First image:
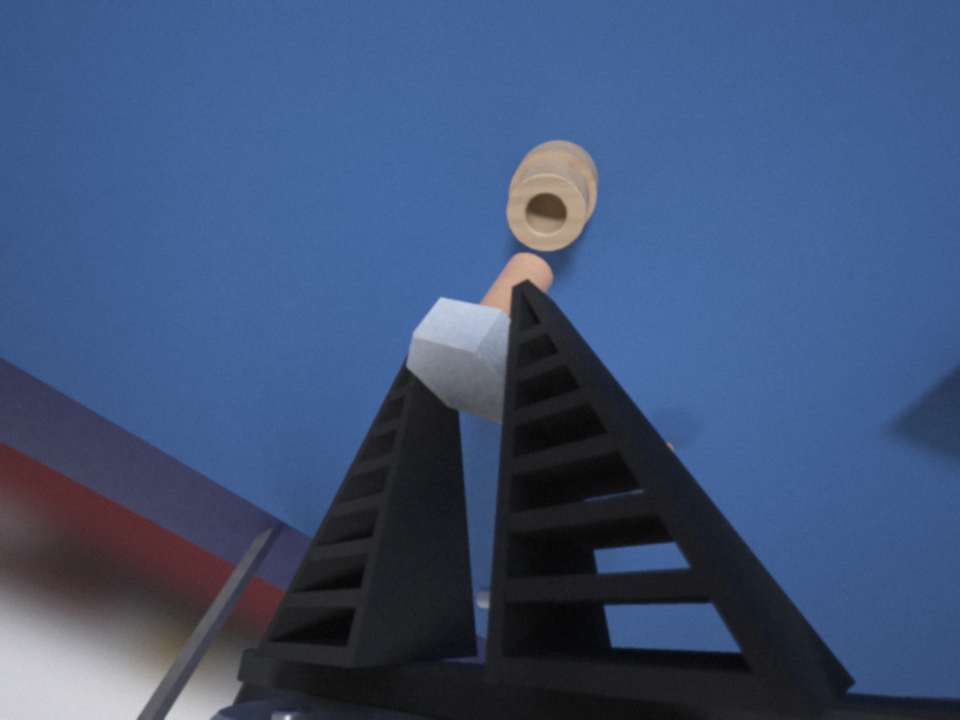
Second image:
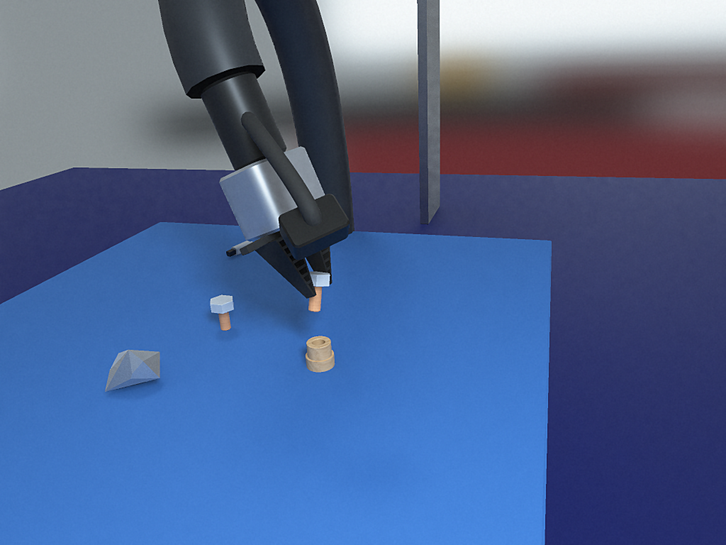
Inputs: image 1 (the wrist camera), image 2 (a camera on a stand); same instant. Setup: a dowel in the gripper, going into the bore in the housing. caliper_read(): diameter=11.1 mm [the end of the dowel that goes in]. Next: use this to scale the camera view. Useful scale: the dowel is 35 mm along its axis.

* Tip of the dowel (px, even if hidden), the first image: (531, 270)
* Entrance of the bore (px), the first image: (545, 215)
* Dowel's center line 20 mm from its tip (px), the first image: (493, 329)
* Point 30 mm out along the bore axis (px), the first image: (527, 266)
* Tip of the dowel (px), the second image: (314, 310)
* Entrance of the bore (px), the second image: (318, 341)
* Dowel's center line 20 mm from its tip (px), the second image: (315, 289)
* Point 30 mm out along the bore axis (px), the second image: (315, 313)
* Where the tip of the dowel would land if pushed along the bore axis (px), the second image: (317, 342)
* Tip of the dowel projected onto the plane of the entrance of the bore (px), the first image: (550, 213)
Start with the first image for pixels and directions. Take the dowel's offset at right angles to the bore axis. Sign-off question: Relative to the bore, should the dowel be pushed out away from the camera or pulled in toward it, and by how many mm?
Out away from the camera, 1.1 mm
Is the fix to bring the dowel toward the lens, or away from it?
Away from the lens, 1.1 mm.
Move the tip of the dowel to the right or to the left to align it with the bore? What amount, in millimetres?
Left, 1.3 mm
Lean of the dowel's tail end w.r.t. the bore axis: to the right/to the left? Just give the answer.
Left
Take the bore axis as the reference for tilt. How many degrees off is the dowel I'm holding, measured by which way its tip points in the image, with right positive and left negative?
11°
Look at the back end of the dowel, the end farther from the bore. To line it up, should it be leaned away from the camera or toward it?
Toward it
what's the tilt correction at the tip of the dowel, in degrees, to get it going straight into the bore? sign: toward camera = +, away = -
-15°
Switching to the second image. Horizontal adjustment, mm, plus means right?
1.2 mm
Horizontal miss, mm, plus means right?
-1.2 mm
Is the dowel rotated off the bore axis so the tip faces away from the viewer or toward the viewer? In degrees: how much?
Toward, 16°
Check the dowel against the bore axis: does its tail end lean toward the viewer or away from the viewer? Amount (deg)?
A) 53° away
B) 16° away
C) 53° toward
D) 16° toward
B
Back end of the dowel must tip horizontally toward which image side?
Left
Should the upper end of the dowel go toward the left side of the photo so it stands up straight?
Yes
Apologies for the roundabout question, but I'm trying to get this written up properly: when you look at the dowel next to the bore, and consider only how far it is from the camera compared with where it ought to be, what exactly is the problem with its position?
It's too close to the camera
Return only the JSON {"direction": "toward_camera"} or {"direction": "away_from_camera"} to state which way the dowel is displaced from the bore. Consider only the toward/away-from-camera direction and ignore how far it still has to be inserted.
{"direction": "toward_camera"}
